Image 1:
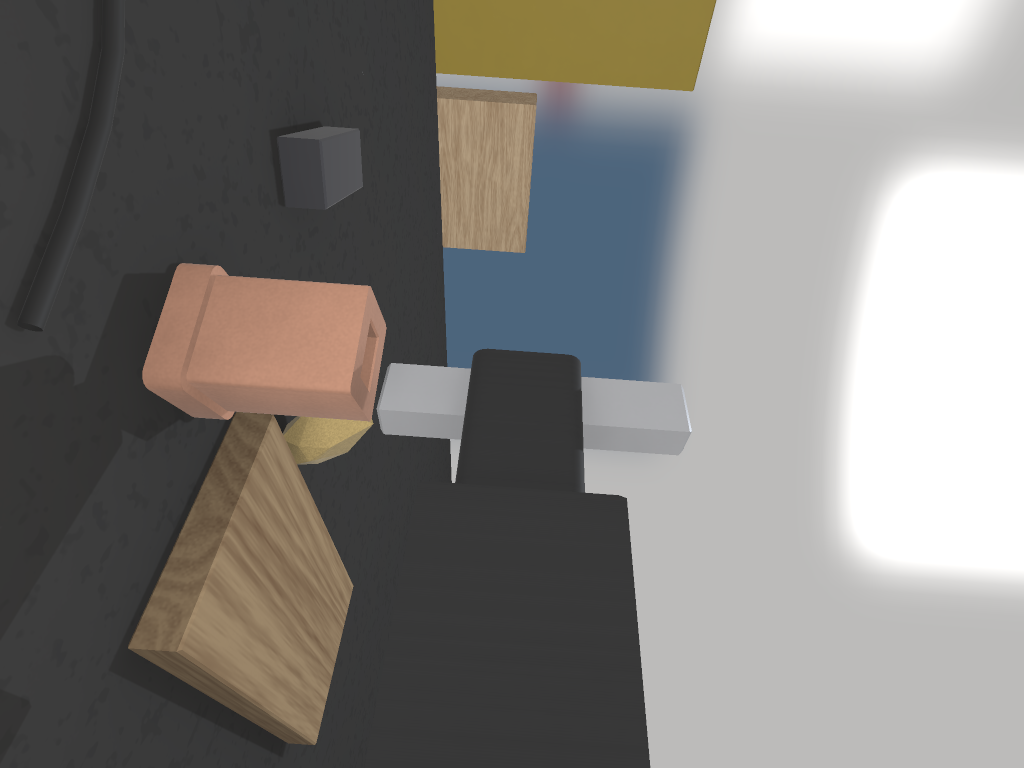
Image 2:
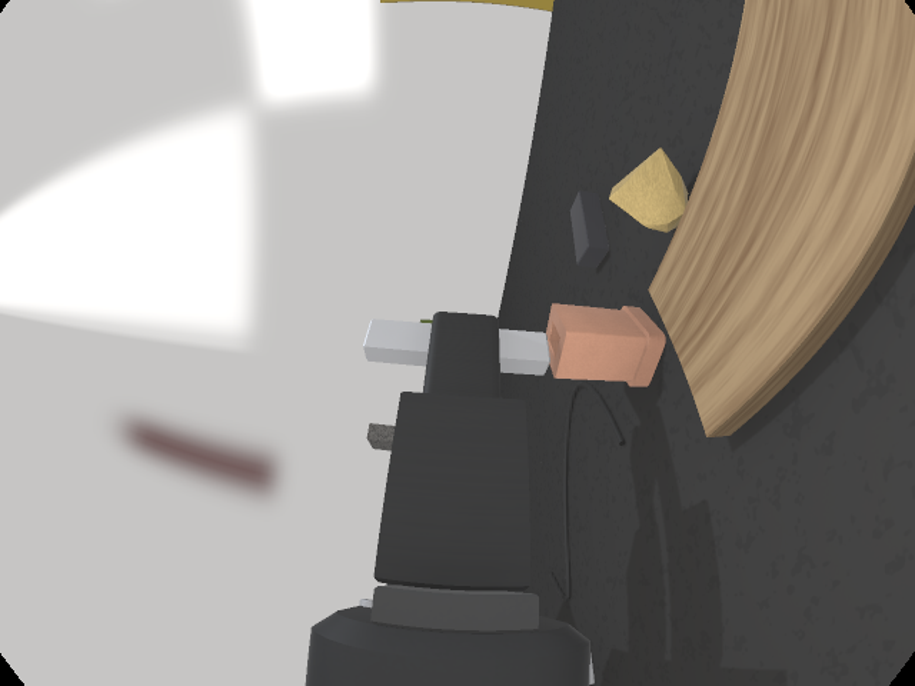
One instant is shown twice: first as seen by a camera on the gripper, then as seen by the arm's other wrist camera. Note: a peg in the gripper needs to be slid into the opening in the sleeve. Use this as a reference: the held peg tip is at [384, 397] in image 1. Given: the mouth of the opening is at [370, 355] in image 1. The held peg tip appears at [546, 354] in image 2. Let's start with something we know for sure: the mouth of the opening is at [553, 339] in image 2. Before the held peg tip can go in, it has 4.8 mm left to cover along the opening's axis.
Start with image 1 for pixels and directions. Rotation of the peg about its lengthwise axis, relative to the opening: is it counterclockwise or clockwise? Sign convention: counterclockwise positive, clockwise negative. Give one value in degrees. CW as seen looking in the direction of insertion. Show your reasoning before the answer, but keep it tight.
Across its tip, its midline runs from [378, 419] to [389, 378]
Matched to the opening, that would run from [380, 423] to [388, 373]
So it's rolled about 20° clockwise
=> -20
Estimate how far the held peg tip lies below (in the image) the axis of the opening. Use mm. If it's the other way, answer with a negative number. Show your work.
Tip at [384, 397], opening at [370, 355]
Gap along the axis ≈ 4.8 mm
Pushed straight in, it lands at [362, 396]
Its miss has a component of 41.0 px down in the image
Scale that way ≈ 4.49 px/mm
Offset = 41.0 / 4.49 = 9.1 mm
=> 9.1
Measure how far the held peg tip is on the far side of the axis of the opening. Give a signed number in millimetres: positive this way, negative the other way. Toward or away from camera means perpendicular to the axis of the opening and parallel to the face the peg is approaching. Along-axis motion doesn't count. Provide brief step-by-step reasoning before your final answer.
Image 1: tip at [384, 397], opening at [370, 355]
Image 2: tip at [546, 354], opening at [553, 339]
Let g be the gap along the axis, d the offset away from image 1's camera, and s the offset downward in image 1
s ≈ 9.1 mm
In image 1 it looks 3.5 mm out along the axis: 0.97 g + 0.25 d - 0.01 s = 3.5
In image 2 it looks 5.6 mm across the axis (down is positive): -0.99 d + 0.14 s = 5.6
Solving: g = 4.8 mm, d = -4.4 mm
=> -4.4
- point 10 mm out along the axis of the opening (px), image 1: [414, 359]
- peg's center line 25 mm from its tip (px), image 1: [498, 406]
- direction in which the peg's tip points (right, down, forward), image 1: [-1.00, -0.07, -0.01]
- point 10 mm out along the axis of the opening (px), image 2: [529, 337]
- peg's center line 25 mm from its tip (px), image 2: [479, 348]
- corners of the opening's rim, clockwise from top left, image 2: [552, 321], [559, 338], [555, 358], [548, 340]
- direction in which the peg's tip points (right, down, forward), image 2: [1.00, 0.08, 0.00]
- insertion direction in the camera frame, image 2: [1.00, 0.07, 0.00]
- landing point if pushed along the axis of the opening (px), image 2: [558, 354]
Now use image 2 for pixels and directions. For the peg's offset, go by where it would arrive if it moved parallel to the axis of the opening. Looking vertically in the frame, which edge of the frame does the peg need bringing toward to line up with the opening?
The top edge
